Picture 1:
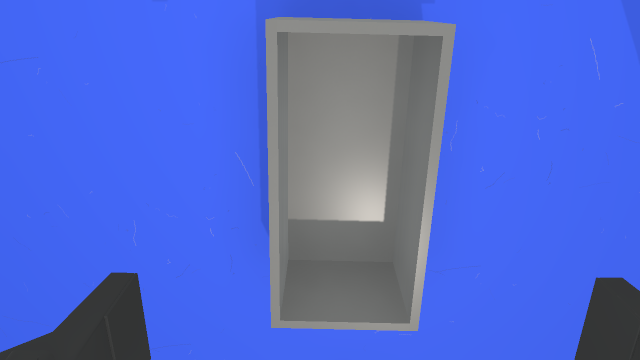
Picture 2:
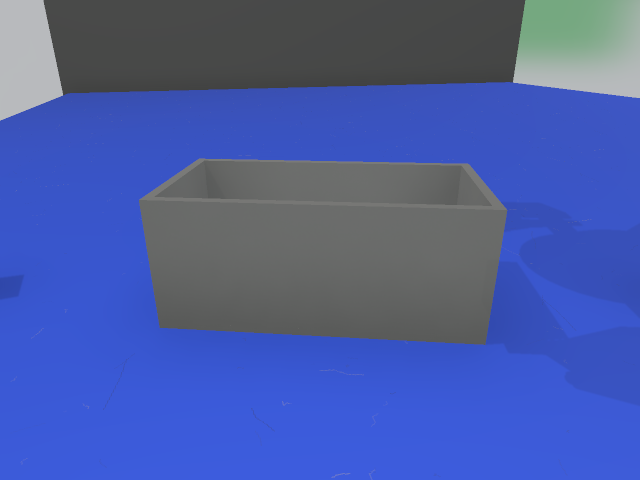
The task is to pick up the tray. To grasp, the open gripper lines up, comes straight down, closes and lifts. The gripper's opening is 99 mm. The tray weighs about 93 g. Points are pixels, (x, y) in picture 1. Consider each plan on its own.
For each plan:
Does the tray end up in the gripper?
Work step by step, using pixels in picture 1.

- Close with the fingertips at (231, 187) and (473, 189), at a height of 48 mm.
Way in: clear.
The fingers overlap it by 7 mm from their tips.
Width at the pads: 65 mm
Once gripped, the pads press on it head-on.
Weight: about 93 g
Center of mass: (347, 168), 2 mm horizontally from the middle of where it's gripped
The pads can hold that.
Answer: Yes.

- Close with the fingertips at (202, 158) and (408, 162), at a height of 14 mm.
Way in: a finger hits the tray at (430, 167).
Answer: No.

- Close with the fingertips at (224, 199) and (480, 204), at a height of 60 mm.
Way in: clear.
Between the pads: nothing. They close 5 mm short of it.
Answer: No.
